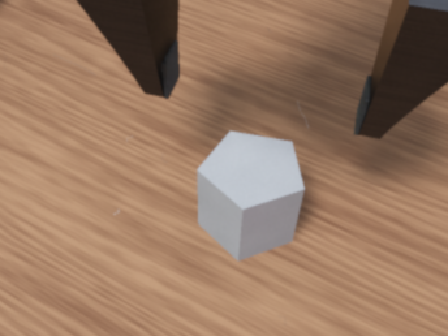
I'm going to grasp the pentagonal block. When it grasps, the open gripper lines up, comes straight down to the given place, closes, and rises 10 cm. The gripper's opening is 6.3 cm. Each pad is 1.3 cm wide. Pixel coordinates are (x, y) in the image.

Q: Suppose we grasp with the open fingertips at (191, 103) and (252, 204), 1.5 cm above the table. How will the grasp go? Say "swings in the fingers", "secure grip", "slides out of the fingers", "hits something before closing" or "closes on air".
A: hits something before closing
